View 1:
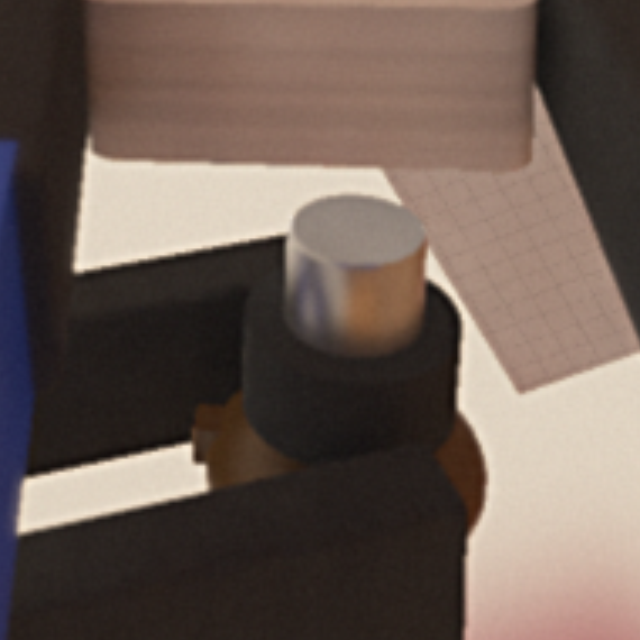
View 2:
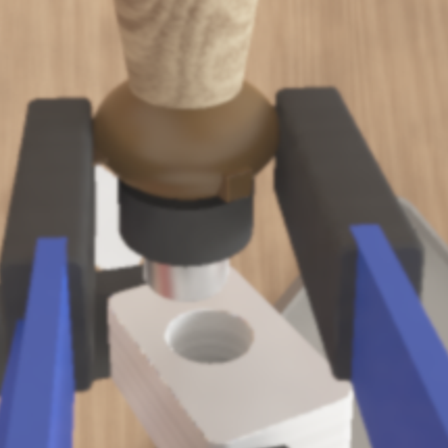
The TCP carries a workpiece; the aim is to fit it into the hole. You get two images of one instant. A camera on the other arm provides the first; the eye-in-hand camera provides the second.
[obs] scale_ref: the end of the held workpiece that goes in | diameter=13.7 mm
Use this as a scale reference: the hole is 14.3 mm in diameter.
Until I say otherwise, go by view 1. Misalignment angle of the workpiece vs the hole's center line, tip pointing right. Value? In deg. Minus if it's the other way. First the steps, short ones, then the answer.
Tip at (357, 228)
20 mm back along its center line: (348, 403)
If it were straight, that would be at (358, 403)
The difference has a component of 10.1 px left
At about 9.96 px/mm, that's 10.1 / 9.96 = 1.0 mm
Its back end leans asin(1.0 / 20) = 3° that way, so its tip points right
=> +3
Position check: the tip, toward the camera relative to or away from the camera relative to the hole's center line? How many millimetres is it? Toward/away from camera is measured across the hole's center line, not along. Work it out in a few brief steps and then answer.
View 1: tip at (357, 228), hole at (337, 107)
View 2: tip at (185, 276), hole at (209, 335)
Let g be the gap along the axis, d the offset away from view 1's camera, and s the offset to the right in view 1
s ≈ 1.9 mm
In view 1 it looks 11.5 mm out along the axis: 0.89 g - 0.45 d = 11.5
In view 2 it looks -3.9 mm across the axis (right is positive): 0.9 d - 0.44 s = -3.9
Solving: g = 11.2 mm, d = -3.4 mm
=> 3.4 mm toward
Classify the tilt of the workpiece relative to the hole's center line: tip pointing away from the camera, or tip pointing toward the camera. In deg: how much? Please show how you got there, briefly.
Tip at (357, 228)
20 mm back along its center line: (348, 403)
If it were straight, that would be at (358, 403)
The difference has a component of 0.8 px toward the camera
At about 6.34 px/mm, that's 0.8 / 6.34 = 0.1 mm
Its back end leans asin(0.1 / 20) = 0° that way
=> 0 degrees
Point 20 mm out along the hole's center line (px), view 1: (338, 287)
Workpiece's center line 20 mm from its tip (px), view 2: (185, 170)
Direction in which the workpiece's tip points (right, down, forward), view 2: [0.03, 0.92, 0.40]
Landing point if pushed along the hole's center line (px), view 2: (186, 333)
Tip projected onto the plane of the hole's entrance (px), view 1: (357, 124)
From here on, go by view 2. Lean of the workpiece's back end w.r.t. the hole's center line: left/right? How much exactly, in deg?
1 degree right
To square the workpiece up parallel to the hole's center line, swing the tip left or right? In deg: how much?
1 degree right
